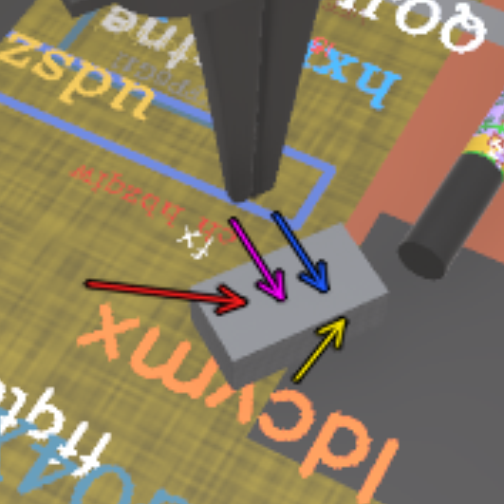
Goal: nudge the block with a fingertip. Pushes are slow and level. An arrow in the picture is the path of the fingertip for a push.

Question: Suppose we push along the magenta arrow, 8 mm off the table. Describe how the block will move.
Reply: It slides along with almost no turn.
